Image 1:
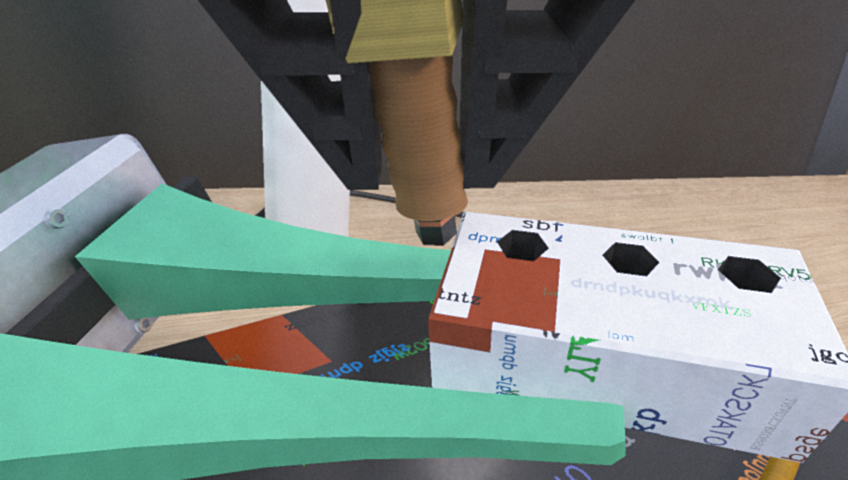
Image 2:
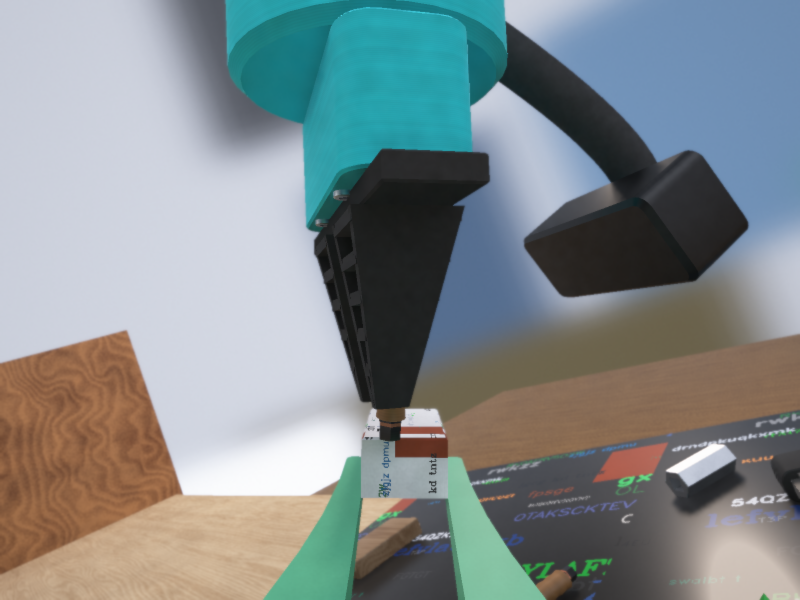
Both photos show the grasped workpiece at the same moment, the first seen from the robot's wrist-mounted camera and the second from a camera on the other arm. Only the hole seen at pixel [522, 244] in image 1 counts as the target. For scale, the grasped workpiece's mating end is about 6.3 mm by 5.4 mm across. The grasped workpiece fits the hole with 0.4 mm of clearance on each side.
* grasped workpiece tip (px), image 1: (436, 234)
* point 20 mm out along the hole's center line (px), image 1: (535, 117)
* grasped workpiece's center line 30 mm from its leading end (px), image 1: (402, 29)
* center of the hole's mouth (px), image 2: (388, 430)
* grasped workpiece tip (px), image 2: (389, 438)
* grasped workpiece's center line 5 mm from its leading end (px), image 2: (390, 419)
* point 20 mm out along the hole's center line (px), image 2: (389, 359)
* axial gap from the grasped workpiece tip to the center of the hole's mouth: 0.4 mm
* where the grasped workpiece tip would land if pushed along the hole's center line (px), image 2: (389, 439)
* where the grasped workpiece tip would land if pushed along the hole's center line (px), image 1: (436, 236)
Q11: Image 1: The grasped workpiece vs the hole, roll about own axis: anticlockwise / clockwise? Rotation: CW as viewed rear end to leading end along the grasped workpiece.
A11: anticlockwise
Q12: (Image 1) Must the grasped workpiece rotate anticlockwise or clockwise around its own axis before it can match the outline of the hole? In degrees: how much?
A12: clockwise, 4°
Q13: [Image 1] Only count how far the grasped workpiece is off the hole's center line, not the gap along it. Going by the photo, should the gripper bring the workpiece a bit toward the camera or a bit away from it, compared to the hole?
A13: A bit toward the camera, 1.4 mm.
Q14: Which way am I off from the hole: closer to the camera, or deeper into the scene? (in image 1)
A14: Deeper into the scene.
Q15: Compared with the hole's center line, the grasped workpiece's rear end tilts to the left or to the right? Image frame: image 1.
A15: left
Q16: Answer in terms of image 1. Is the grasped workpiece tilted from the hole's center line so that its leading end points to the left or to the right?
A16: right
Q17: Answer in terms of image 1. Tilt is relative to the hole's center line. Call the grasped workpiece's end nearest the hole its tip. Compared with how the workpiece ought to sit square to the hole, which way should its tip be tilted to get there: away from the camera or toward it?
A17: Toward it
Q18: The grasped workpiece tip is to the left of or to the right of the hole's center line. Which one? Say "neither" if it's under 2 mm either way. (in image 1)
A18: left
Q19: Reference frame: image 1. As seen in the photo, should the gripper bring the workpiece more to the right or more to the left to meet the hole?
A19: It should bring it more to the right.
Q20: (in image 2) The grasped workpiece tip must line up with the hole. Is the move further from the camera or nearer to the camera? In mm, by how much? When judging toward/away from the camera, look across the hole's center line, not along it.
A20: further, 12.7 mm
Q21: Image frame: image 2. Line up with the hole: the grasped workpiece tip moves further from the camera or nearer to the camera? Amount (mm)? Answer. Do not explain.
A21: further, 12.7 mm
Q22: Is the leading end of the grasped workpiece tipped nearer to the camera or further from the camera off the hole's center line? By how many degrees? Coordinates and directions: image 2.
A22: further, 5°
